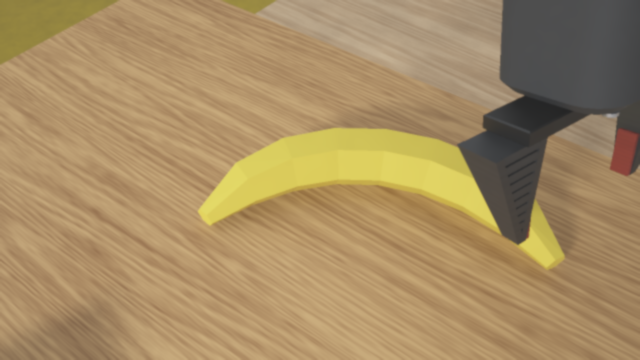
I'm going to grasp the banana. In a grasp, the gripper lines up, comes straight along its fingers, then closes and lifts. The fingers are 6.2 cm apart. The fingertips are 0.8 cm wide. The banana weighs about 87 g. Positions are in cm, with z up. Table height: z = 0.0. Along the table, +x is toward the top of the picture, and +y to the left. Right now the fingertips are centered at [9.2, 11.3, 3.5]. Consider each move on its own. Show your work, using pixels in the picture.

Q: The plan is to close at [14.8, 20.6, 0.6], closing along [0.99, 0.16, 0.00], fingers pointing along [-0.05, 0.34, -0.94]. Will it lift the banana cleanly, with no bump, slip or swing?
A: Open fingertips: [337, 113] and [358, 195]
Their height above the table: 0.6 cm
Way in: clear.
The fingers overlap it by 2.4 cm from their tips.
Width at the pads: 3.3 cm
Once gripped, the pads press on it about 15° from head-on.
Weight: about 87 g
Center of mass: [380, 174]
The pads can hold that.
Answer: Yes.

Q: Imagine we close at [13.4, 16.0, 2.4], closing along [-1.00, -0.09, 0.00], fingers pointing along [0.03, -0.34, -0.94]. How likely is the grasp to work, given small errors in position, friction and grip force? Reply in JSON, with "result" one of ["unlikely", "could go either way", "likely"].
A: Open fingertips: [427, 106] and [459, 195]
Their height above the table: 2.4 cm
Way in: clear.
The fingers overlap it by 0.4 cm from their tips.
They meet a corner or a slope.
That's too steep for friction to hold.
Answer: {"result": "unlikely"}
